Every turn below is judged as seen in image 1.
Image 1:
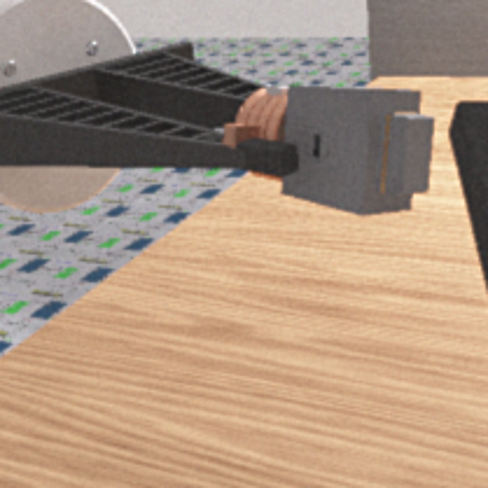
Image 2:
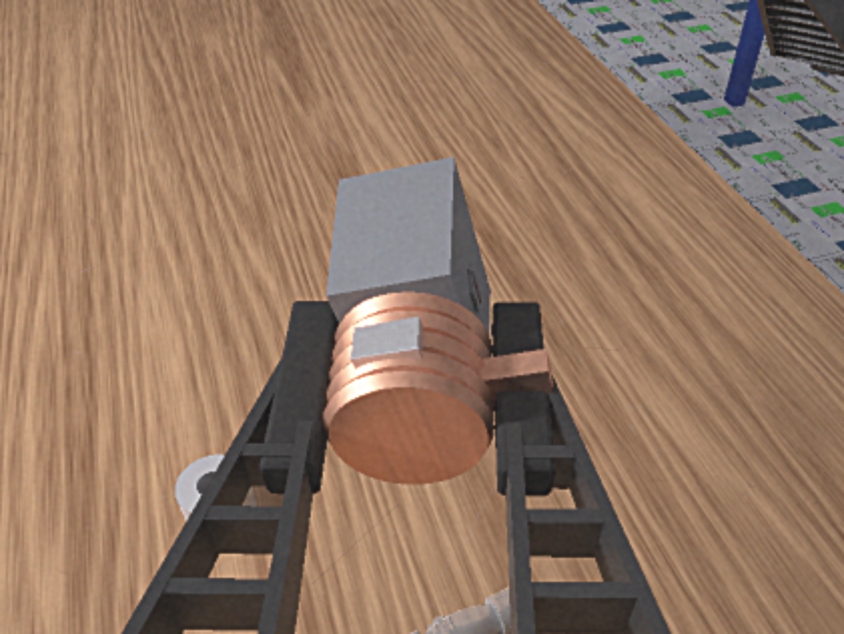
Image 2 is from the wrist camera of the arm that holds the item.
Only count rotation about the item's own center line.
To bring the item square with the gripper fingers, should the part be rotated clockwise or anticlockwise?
anticlockwise
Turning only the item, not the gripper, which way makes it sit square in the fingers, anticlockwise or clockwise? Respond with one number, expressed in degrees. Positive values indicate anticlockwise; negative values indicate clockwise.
13
